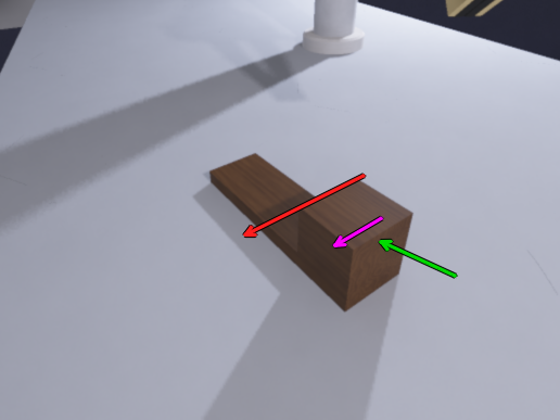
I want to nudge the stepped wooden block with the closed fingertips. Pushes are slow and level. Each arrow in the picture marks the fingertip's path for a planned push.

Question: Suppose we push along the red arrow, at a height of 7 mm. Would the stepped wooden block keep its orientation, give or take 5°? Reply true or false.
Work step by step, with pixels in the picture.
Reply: The push goes from (363, 175) to (245, 234).
In the picture, it goes mostly left.
The center of mass is at (315, 222). Projected to the push's height, it's at (314, 232).
The push's line passes above the center of mass.
Pushing left, above the center of mass, turns it counterclockwise.
Answer: false
